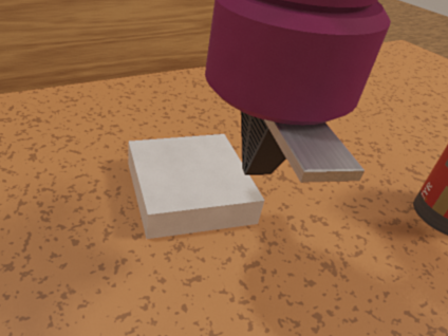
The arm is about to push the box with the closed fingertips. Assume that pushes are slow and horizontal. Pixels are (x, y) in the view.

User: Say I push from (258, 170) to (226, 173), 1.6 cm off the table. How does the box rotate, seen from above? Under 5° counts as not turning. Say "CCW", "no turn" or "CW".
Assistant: no turn
